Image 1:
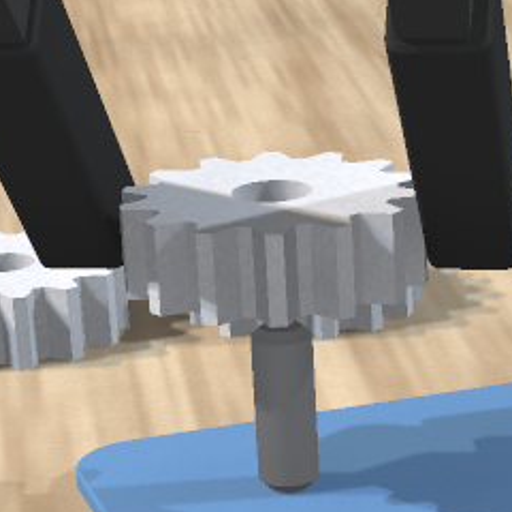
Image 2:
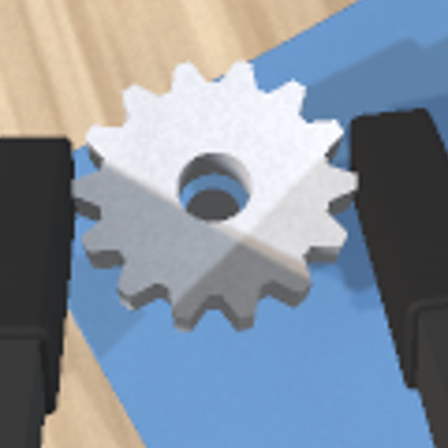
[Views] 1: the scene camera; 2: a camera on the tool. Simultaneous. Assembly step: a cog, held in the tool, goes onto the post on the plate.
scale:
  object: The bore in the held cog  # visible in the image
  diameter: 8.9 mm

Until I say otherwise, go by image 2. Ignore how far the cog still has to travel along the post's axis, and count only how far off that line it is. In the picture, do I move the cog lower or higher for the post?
Move it higher in the picture.
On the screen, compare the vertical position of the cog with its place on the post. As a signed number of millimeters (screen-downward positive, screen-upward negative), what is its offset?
+0.9 mm
